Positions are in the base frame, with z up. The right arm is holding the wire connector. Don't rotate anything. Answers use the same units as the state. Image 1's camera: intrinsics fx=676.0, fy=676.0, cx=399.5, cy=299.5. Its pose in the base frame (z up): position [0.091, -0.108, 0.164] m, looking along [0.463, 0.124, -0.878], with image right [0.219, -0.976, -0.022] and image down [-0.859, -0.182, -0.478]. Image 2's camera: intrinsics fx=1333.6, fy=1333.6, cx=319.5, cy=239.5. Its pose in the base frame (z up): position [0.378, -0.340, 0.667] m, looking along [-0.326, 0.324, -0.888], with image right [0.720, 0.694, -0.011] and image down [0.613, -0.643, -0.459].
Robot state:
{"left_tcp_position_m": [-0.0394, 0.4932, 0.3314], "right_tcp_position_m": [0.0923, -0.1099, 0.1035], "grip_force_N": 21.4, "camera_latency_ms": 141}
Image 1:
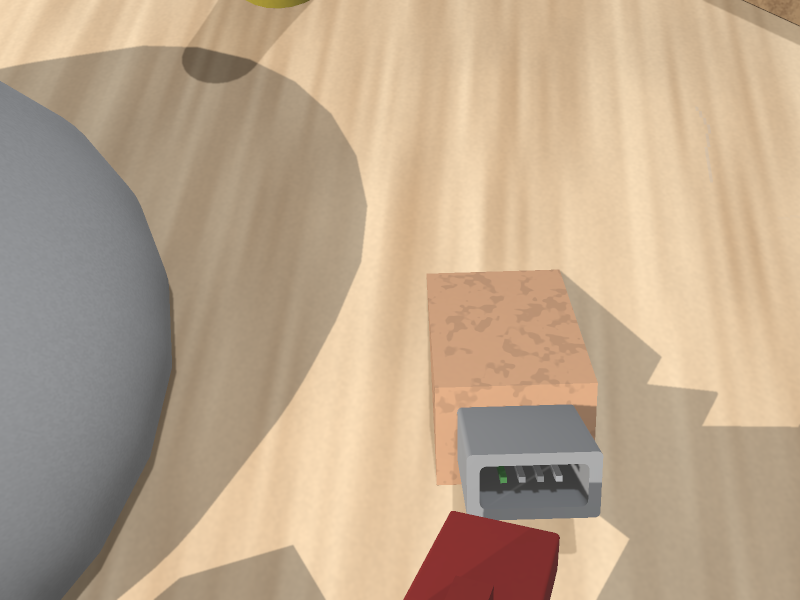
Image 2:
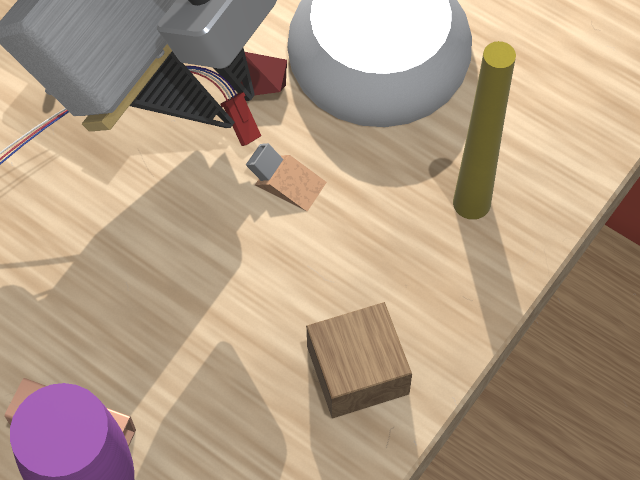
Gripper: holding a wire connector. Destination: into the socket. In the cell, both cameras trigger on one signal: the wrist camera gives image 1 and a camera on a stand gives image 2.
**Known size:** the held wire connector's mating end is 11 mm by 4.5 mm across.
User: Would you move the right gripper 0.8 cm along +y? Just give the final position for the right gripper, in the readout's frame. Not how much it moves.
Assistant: [0.0923, -0.1019, 0.1035]

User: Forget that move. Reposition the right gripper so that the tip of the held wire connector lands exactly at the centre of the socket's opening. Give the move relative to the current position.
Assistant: [0.0064, -0.0026, -0.0022]
